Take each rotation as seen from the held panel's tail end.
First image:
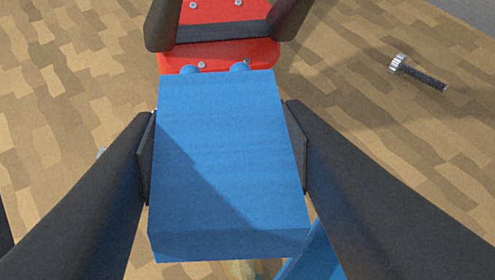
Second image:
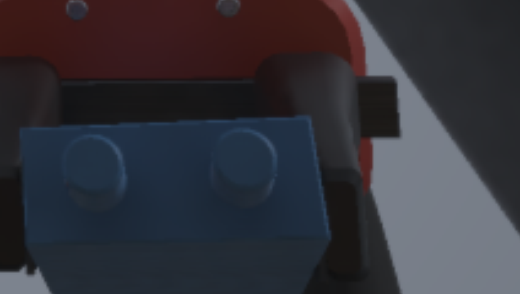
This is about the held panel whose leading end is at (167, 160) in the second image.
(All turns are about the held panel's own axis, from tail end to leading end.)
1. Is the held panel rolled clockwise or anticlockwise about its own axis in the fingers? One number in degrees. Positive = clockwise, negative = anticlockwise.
+2.5
